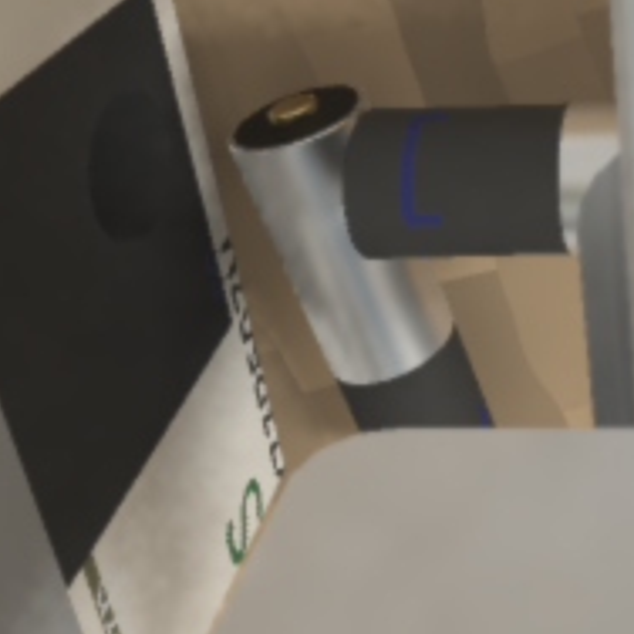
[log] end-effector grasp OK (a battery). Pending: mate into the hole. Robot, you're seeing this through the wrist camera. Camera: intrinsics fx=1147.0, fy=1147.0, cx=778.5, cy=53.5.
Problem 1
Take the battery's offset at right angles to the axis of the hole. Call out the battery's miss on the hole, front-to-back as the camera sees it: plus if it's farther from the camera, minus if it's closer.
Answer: -2 mm

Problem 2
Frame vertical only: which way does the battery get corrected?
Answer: Toward the top

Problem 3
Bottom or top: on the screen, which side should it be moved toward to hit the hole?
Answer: top
